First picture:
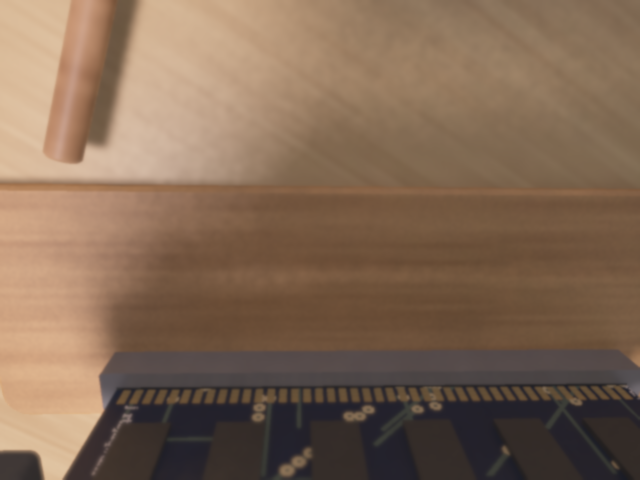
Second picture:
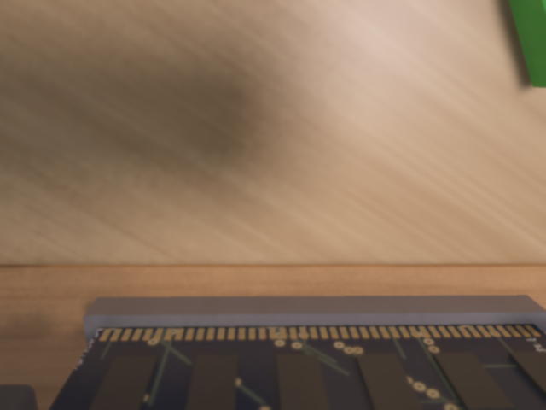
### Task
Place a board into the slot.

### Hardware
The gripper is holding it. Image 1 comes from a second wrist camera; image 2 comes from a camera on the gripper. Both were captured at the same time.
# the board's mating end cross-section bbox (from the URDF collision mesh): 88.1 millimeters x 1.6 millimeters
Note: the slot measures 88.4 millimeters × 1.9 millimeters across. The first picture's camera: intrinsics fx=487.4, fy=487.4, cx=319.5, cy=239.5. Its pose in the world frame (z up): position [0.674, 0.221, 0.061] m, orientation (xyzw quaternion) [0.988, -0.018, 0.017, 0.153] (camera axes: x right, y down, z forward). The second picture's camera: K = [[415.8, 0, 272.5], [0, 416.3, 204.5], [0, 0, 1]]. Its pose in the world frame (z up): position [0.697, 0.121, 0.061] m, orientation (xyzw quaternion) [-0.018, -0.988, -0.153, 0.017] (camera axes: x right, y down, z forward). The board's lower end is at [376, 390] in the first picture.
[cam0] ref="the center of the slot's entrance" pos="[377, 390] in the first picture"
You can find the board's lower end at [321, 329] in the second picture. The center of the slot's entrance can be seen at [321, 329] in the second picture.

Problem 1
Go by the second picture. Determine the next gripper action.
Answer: It's lined up and straight, so slide it straight in.
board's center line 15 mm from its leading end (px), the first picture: [392, 453]
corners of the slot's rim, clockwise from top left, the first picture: [127, 387], [616, 383], [614, 392], [128, 397]
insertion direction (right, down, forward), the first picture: [-0.04, -0.30, 0.95]
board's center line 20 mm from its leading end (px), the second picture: [341, 405]
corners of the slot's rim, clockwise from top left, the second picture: [107, 327], [526, 323], [524, 331], [108, 335]
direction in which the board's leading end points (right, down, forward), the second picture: [-0.04, -0.30, 0.95]
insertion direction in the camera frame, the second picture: [-0.04, -0.30, 0.95]
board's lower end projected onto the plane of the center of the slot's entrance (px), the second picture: [321, 329]
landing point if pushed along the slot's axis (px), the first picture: [376, 390]
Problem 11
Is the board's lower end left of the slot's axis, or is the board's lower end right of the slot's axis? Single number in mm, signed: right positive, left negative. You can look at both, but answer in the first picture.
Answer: 0
